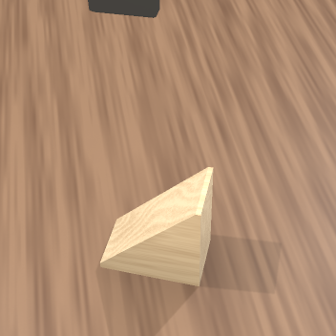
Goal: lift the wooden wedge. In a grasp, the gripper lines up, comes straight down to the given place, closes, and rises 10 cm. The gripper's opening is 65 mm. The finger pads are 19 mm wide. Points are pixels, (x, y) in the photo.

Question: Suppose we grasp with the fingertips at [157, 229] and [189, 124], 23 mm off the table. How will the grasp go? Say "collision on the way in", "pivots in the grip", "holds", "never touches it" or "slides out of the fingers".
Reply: collision on the way in
